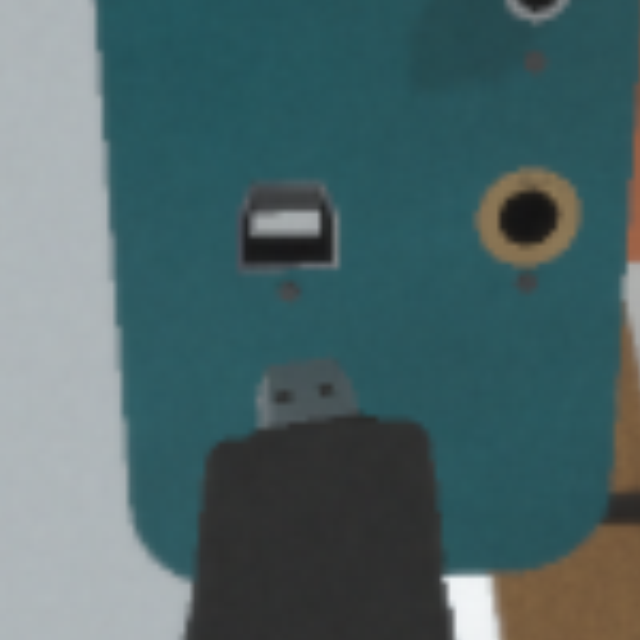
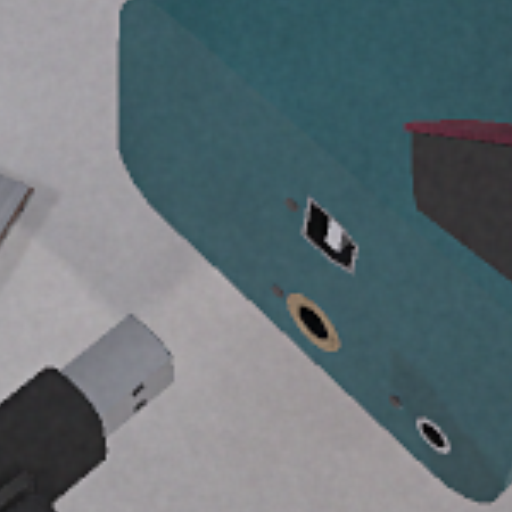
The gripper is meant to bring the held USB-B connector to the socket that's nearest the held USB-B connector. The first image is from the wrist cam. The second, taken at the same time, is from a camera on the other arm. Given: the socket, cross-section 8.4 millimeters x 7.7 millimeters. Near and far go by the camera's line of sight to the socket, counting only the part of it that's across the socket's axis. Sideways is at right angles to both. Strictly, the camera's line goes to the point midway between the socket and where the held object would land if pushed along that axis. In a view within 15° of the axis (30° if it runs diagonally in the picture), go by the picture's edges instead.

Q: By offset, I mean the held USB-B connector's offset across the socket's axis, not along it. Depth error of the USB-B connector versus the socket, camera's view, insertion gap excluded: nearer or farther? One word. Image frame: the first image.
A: farther
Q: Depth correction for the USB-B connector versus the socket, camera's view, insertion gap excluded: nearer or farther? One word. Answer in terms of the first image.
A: nearer
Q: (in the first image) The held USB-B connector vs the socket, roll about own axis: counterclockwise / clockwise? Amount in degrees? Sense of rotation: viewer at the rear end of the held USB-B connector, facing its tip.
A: counterclockwise, 7°
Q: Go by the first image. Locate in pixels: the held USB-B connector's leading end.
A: (305, 398)
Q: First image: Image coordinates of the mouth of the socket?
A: (287, 226)
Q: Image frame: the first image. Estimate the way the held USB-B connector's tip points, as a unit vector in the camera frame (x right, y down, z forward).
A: [-0.10, -0.51, 0.85]
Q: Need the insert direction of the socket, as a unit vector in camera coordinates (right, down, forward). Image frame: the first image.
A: [-0.09, -0.51, 0.86]
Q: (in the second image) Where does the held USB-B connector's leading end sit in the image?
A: (154, 349)
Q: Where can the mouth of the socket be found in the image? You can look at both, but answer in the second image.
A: (330, 237)
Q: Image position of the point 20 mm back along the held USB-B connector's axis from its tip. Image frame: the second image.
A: (25, 454)
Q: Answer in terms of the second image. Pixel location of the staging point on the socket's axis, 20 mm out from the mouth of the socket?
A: (215, 333)
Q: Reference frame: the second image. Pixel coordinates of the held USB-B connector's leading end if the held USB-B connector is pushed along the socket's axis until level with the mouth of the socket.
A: (310, 219)
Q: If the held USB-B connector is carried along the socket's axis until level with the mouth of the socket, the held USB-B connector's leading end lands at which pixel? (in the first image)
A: (287, 260)
